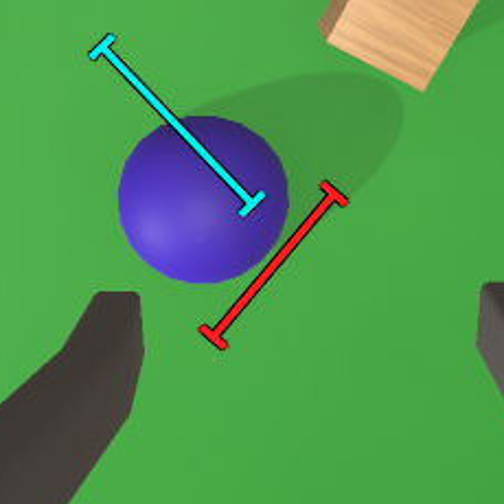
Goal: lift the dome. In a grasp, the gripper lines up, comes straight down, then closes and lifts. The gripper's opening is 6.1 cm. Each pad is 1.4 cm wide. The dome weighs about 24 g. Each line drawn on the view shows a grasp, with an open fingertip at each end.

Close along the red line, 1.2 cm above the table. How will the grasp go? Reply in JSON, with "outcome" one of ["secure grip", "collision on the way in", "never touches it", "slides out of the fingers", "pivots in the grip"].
{"outcome": "slides out of the fingers"}
